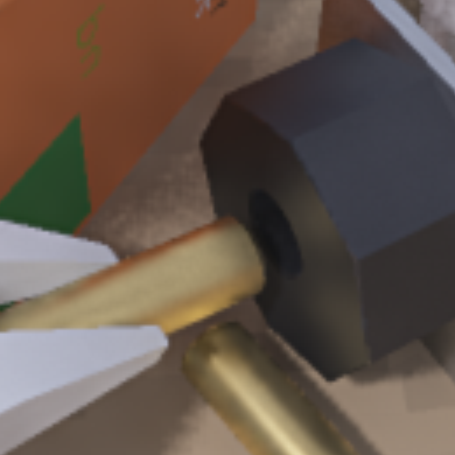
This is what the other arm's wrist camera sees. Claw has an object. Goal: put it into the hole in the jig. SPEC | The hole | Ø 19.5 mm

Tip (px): x=248, y=252
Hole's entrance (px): x=274, y=234
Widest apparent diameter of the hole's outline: 92 px
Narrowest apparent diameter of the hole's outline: 33 px
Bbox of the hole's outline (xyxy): [250, 192, 299, 276]
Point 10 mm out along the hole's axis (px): x=233, y=254
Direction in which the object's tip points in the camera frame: [0.88, -0.40, 0.27]
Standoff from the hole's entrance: 4.6 mm
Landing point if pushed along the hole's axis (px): x=265, y=243

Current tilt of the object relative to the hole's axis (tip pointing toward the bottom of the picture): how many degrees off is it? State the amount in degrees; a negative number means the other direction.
2.2

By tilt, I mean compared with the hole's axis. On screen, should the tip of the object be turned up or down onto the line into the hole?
up

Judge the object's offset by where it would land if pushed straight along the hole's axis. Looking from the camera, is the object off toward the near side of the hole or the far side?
Far side
